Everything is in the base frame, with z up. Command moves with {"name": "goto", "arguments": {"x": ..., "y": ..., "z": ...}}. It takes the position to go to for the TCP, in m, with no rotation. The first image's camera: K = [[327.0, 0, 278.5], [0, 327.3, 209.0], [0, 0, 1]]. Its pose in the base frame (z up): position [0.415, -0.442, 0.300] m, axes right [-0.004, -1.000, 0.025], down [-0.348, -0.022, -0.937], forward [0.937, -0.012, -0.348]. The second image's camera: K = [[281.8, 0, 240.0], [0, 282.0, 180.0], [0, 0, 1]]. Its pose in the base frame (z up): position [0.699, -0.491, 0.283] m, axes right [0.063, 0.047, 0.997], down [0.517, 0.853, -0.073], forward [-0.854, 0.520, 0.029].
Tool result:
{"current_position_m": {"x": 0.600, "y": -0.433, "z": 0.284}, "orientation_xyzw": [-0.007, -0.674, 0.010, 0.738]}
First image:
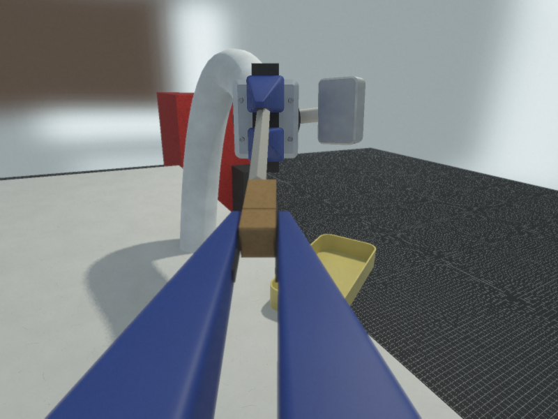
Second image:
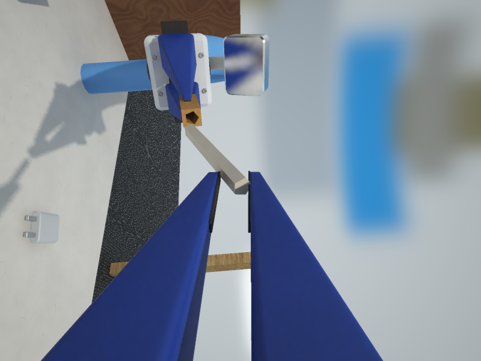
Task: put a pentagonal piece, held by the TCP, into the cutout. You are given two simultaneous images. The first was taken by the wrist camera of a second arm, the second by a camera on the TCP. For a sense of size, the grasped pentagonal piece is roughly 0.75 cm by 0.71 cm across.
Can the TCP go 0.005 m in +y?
{"name": "goto", "arguments": {"x": 0.600, "y": -0.428, "z": 0.284}}
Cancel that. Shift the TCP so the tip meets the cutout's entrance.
{"name": "goto", "arguments": {"x": 0.588, "y": -0.436, "z": 0.284}}
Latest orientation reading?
[-0.007, -0.674, 0.010, 0.738]
